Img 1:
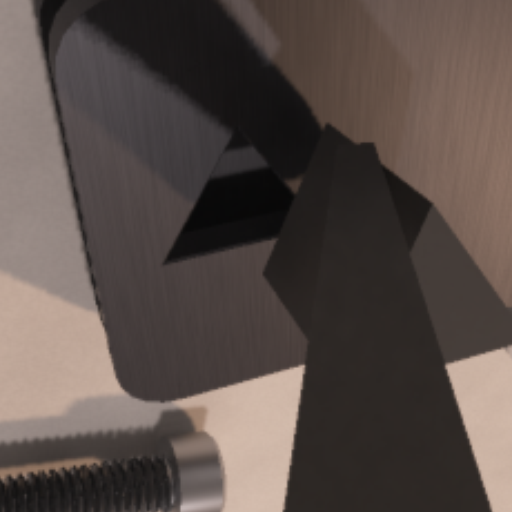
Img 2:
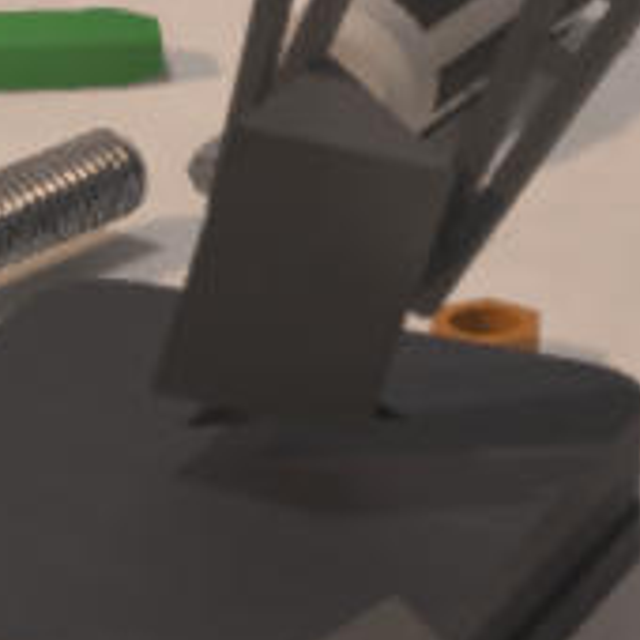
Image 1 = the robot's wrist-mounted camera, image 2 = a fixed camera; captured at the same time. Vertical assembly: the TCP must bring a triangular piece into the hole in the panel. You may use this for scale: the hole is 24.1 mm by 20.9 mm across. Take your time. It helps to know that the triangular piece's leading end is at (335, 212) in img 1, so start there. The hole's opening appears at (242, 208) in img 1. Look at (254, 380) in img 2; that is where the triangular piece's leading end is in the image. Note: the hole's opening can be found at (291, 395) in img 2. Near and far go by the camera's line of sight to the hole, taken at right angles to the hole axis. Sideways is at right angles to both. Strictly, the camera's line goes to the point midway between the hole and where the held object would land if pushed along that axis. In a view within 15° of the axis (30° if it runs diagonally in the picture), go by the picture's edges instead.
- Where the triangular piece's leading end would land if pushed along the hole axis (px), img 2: (254, 438)
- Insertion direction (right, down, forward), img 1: [-0.36, -0.61, 0.71]
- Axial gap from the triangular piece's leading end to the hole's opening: 6.7 mm
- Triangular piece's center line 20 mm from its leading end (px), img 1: (392, 268)

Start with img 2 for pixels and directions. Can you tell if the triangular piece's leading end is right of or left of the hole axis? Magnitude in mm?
Left, 3.9 mm

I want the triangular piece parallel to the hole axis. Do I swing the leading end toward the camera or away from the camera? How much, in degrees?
Toward, 7°

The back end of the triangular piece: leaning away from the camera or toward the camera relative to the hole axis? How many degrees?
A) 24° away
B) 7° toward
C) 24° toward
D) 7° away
B
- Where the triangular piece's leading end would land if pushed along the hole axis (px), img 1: (318, 184)
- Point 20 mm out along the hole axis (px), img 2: (291, 223)
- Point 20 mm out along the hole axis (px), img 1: (287, 301)

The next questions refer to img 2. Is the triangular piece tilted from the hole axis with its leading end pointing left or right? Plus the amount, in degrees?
Left, 16°

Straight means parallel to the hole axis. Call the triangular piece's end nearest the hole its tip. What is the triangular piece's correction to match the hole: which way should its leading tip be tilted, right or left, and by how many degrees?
Right, 16 degrees

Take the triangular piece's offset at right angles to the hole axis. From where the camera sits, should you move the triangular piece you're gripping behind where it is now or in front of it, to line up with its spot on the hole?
Behind

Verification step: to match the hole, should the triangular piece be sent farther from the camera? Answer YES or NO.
YES
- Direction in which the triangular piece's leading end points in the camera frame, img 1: [-0.34, -0.36, 0.87]
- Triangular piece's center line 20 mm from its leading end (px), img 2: (306, 220)

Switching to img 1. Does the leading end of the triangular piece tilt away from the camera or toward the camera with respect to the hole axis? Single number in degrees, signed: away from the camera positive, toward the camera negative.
16

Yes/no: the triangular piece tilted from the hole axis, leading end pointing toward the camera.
No
